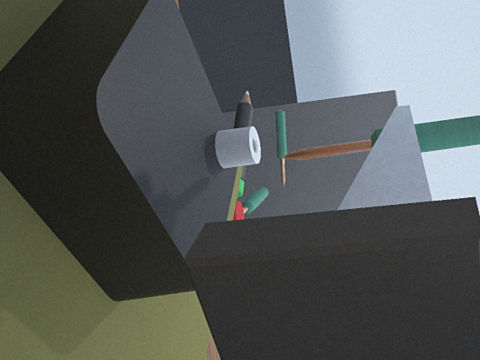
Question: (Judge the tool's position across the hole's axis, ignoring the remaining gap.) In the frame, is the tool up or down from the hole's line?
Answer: It's down from the line in the frame.

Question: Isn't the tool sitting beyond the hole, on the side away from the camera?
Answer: Yes
